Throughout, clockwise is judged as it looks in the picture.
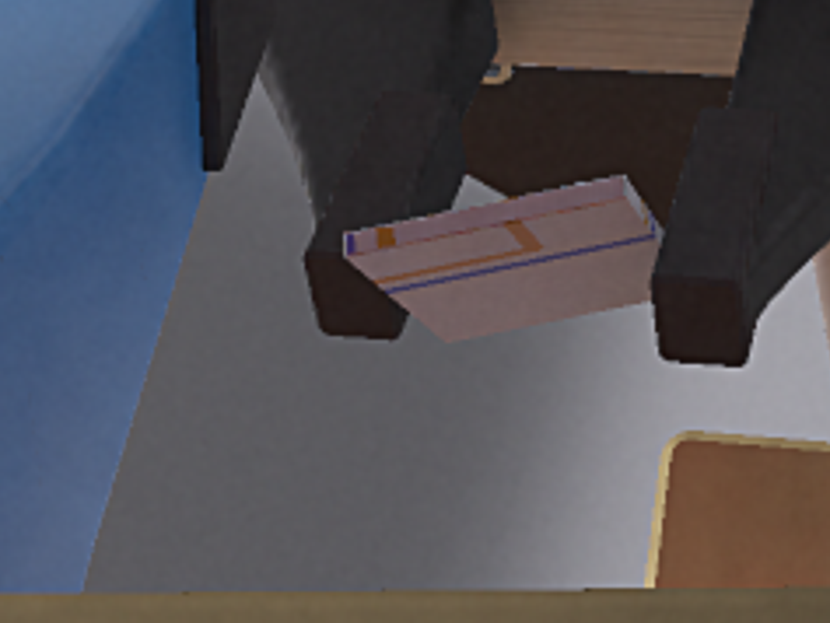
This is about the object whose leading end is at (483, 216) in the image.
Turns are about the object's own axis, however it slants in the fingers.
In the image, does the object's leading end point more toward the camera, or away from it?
Toward
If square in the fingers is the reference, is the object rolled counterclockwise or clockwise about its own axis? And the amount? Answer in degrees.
Counterclockwise, 15°
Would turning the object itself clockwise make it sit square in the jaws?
Yes
